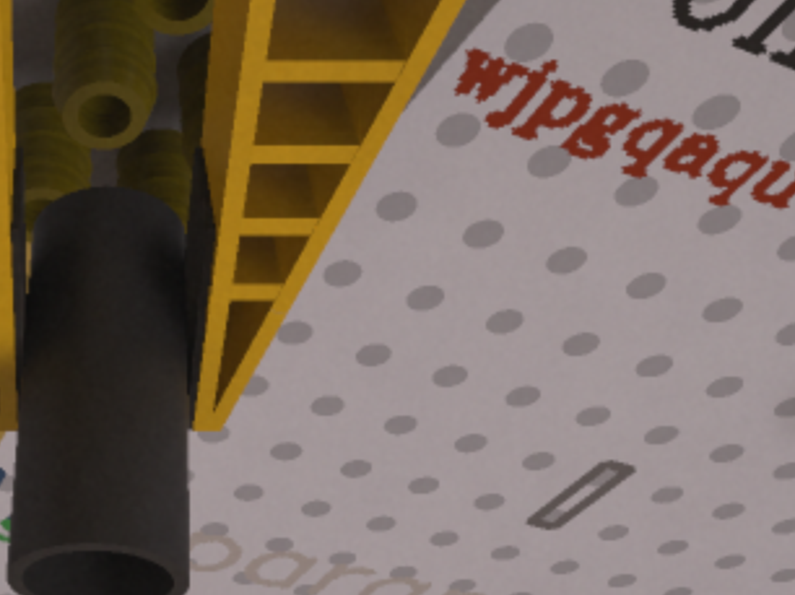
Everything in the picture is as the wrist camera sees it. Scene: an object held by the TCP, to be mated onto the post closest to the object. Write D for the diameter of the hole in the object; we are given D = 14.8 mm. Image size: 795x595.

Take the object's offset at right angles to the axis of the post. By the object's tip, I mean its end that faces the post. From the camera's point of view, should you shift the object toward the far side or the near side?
The far side

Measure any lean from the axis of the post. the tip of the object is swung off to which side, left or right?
right

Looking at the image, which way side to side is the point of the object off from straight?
Right

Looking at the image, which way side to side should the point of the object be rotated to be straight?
Left

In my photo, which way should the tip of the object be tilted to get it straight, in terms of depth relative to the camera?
Away from the camera
